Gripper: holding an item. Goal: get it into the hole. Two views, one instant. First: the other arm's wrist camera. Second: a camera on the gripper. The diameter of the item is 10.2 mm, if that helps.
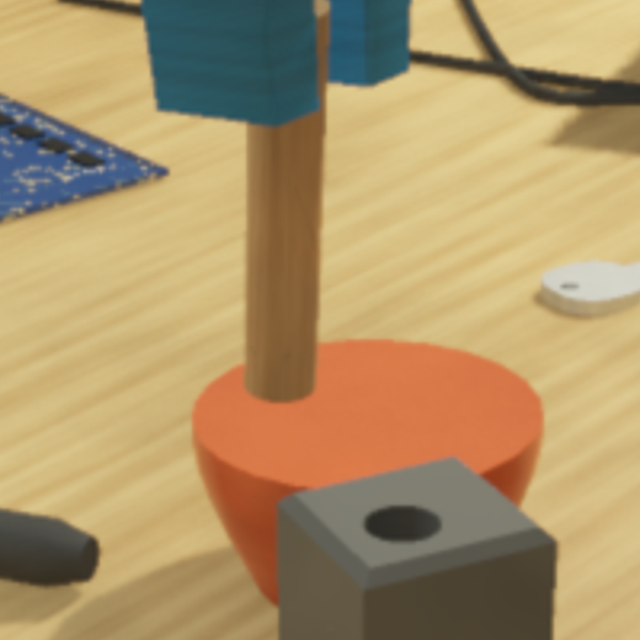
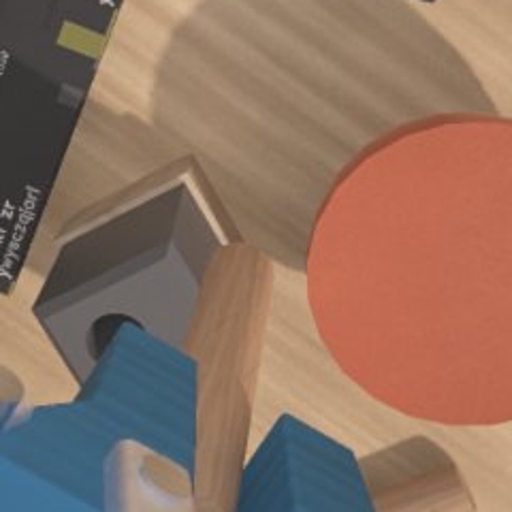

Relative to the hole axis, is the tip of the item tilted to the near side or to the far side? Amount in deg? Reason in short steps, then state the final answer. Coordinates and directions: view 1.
Tip at (280, 384)
30 mm back along its center line: (284, 183)
If it were straight, that would be at (276, 176)
The difference has a component of 6.7 px to the near side
At about 2.63 px/mm, that's 6.7 / 2.63 = 2.5 mm
Its rear end leans asin(2.5 / 30) = 5° that way, so its tip points to the far side
Answer: 5 degrees to the far side

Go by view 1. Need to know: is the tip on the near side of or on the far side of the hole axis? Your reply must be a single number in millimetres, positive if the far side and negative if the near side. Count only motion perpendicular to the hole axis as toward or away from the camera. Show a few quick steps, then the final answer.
View 1: tip at (280, 384), hole at (402, 523)
View 2: tip at (240, 273), hole at (117, 342)
Let g be the gap along the axis, d the offset away from view 1's camera, and s the offset to the right in view 1
s ≈ -16.5 mm
In view 1 it looks 19.2 mm out along the axis: 0.88 g + 0.47 d + 0.02 s = 19.2
In view 2 it looks 14.7 mm across the axis (right is positive): 0.94 d + 0.33 s = 14.7
Solving: g = 10.7 mm, d = 21.4 mm
Answer: 21.4

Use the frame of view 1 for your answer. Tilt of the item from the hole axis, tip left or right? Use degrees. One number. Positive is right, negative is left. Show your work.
Tip at (280, 384)
30 mm back along its center line: (284, 183)
If it were straight, that would be at (276, 176)
The difference has a component of 8.8 px right
At about 7.63 px/mm, that's 8.8 / 7.63 = 1.2 mm
Its rear end leans asin(1.2 / 30) = 2° that way, so its tip points left
Answer: -2

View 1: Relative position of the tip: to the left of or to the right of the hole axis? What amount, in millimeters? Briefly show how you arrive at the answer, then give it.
Tip at (280, 384), hole at (402, 523)
Gap along the axis ≈ 10.5 mm
Pushed straight in, it lands at (281, 452)
Its miss has a component of 120.5 px left
Scale that way ≈ 7.31 px/mm
Offset = 120.5 / 7.31 = 16.5 mm
Answer: 16.5 mm left

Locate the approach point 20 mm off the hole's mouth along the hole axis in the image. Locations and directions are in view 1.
(404, 385)

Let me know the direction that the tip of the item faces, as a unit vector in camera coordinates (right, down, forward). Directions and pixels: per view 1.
[0.02, 0.79, 0.61]

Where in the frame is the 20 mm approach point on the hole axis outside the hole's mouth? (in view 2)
(96, 411)

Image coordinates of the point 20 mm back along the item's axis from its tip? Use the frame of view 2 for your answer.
(223, 346)

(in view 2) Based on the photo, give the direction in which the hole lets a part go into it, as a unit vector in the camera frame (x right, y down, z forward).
[0.08, -0.22, 0.97]

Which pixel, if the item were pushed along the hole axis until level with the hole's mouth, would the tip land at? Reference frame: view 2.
(242, 245)

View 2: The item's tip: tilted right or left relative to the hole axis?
Right

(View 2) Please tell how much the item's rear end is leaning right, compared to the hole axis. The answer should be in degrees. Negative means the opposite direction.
-4

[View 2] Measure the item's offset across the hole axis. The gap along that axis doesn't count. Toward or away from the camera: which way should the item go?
Away from the camera
